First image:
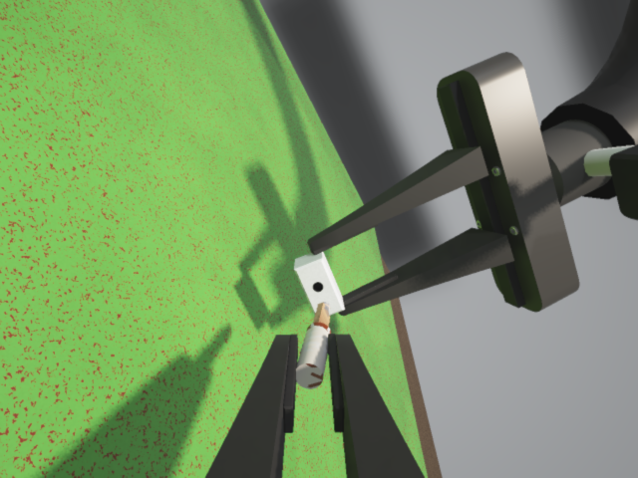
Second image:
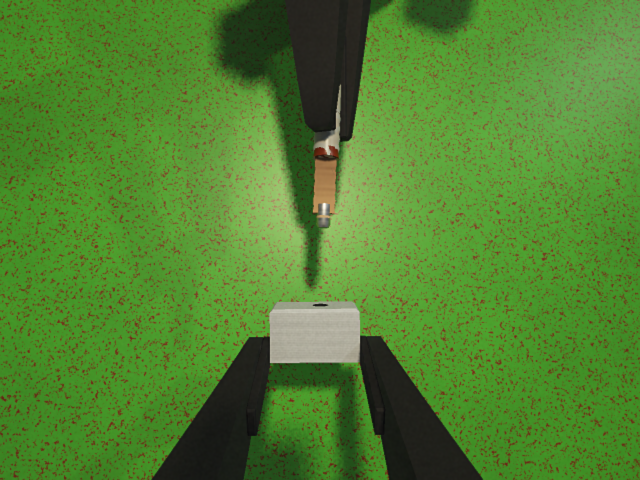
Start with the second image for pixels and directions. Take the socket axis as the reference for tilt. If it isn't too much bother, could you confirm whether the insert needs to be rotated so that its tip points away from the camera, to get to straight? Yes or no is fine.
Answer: Yes

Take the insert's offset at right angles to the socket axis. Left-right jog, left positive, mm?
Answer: 1.2 mm

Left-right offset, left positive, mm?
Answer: -1.2 mm

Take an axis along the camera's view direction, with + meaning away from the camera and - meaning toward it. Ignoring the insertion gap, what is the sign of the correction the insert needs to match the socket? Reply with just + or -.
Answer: +

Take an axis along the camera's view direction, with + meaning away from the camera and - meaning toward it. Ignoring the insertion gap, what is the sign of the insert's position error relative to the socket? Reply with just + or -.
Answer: -

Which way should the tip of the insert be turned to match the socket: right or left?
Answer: Right
